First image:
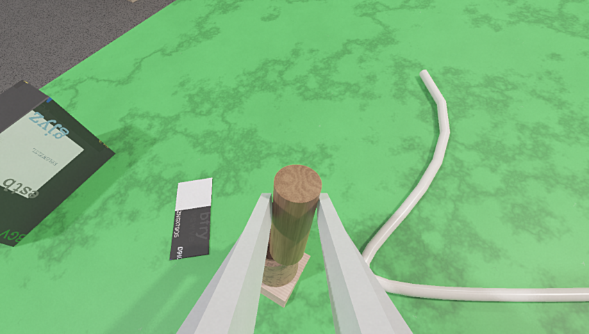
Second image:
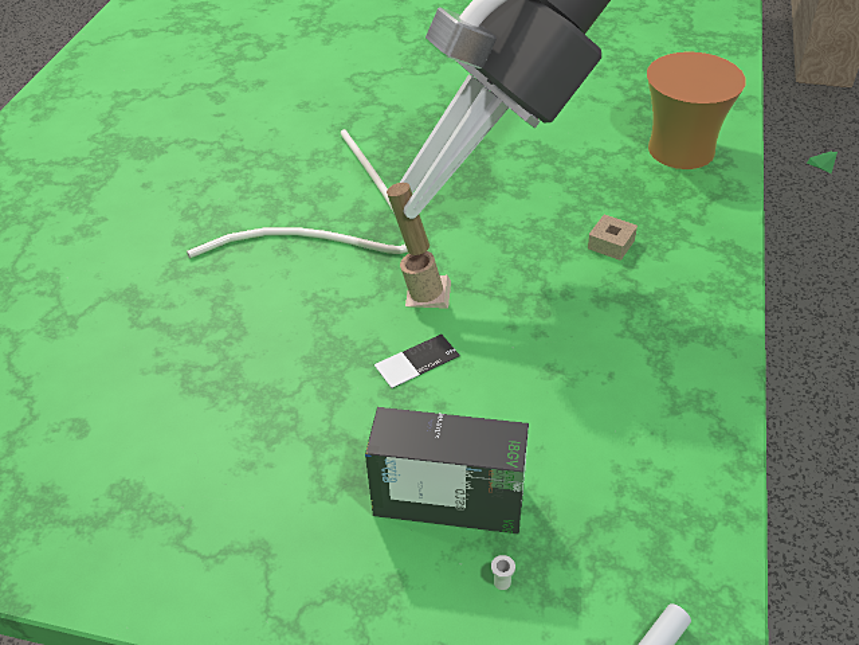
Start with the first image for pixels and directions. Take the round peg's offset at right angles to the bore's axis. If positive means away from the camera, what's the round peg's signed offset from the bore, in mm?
-6.9 mm
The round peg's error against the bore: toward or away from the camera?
Toward
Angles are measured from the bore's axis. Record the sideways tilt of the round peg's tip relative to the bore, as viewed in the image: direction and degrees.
Left, 5.4°
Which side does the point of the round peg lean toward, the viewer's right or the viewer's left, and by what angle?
The viewer's left, 5.4°
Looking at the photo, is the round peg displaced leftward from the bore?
No
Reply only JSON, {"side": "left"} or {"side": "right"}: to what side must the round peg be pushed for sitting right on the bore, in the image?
{"side": "left"}
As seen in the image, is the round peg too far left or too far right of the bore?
Too far right
